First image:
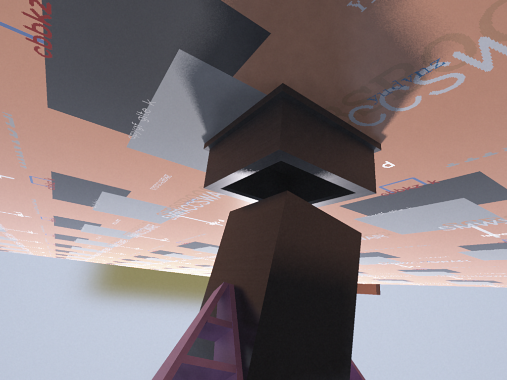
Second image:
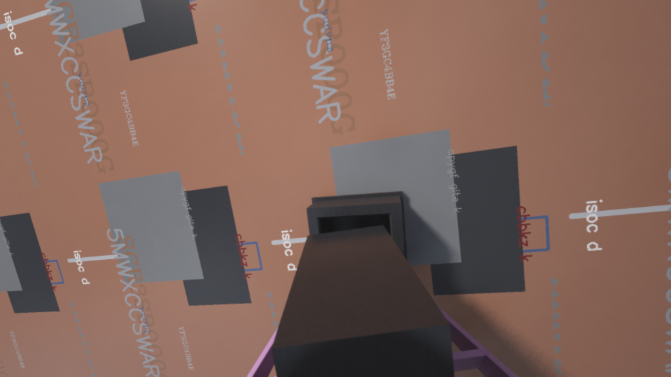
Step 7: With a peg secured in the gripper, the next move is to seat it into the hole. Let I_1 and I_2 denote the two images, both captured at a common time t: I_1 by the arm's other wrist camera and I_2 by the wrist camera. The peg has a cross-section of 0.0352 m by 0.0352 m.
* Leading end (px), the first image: (291, 221)
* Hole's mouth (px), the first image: (285, 190)
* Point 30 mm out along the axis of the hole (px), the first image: (281, 269)
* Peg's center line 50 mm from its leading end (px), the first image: (261, 374)
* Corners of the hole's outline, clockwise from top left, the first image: (223, 188), (281, 162), (352, 192), (288, 209)
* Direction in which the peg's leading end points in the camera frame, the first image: [0.24, -0.87, 0.43]
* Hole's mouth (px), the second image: (356, 251)
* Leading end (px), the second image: (350, 266)
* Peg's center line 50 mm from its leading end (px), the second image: (360, 340)
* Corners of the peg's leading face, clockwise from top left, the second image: (307, 235), (383, 225), (391, 295), (318, 305)
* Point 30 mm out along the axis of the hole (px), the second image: (348, 279)
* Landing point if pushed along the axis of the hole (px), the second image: (353, 255)
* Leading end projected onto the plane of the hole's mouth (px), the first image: (293, 190)
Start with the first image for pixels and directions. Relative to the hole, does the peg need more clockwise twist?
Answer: Yes.
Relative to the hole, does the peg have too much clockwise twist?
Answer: No.
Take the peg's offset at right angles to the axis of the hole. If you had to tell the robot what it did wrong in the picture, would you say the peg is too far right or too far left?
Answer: I'd say it's too far right.
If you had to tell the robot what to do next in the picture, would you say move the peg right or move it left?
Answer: I'd say move it left.
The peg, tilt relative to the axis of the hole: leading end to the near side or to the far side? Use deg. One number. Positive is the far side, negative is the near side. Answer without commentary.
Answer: 7.0
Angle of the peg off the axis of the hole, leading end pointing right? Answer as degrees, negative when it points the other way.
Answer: 8.1
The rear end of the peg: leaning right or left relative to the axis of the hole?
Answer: Left
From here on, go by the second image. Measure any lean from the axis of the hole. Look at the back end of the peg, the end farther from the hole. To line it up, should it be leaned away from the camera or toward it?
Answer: Away
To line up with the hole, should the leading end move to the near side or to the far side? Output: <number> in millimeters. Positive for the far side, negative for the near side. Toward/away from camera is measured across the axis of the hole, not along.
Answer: -2.9
